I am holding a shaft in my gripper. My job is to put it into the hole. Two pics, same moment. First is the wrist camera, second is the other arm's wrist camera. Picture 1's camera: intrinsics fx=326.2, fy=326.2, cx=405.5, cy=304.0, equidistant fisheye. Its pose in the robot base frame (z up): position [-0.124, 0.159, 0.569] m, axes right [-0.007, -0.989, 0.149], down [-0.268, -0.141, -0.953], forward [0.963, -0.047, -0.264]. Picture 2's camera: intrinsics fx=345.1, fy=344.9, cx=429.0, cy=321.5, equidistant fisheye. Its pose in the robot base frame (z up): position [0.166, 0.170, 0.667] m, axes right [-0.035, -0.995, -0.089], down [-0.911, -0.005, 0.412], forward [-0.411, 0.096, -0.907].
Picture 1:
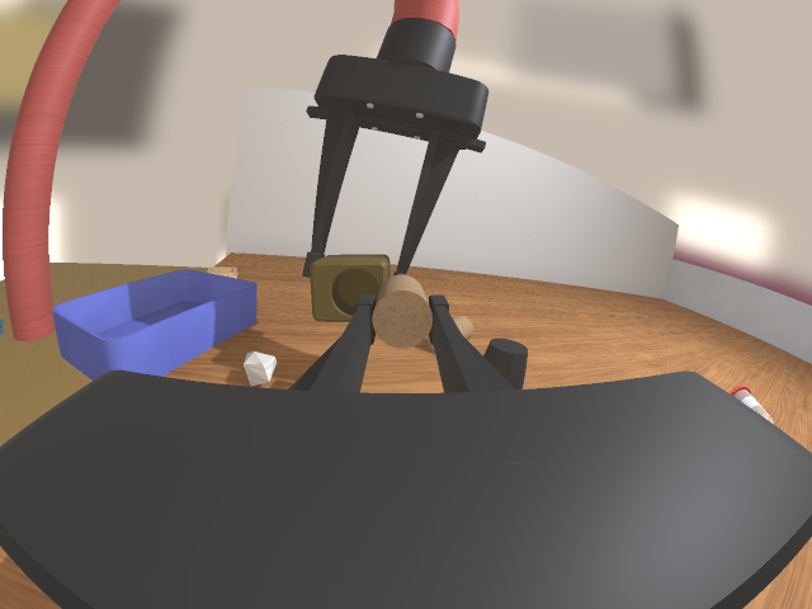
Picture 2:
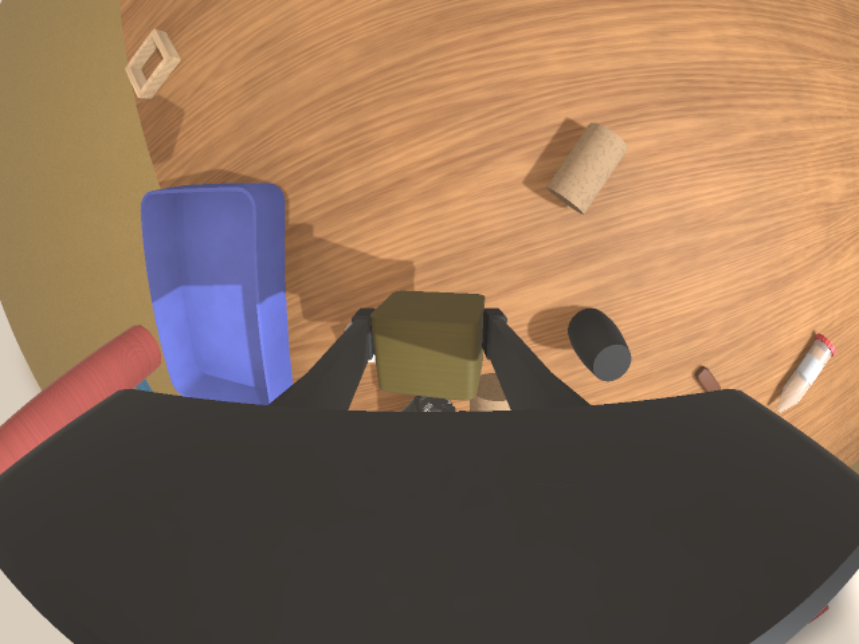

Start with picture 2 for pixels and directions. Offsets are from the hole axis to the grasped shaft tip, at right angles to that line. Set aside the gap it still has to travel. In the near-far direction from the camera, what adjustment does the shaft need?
Move it farther from the camera.
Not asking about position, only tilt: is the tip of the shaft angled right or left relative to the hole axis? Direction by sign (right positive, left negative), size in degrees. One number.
-1
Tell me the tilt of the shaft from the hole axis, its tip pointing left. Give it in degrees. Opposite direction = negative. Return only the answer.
1
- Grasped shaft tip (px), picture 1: (401, 297)
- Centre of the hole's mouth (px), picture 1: (355, 293)
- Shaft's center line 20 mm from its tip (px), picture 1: (401, 304)
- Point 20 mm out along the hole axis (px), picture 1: (349, 301)
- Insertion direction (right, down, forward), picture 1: [-0.01, -0.25, 0.97]
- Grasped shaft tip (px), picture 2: (496, 386)
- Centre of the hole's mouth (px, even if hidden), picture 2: (441, 378)
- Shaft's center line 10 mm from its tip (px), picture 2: (495, 402)
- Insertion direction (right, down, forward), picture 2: [-0.03, -0.92, -0.39]
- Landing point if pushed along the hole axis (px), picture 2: (496, 381)
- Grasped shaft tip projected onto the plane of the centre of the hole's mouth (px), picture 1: (401, 296)
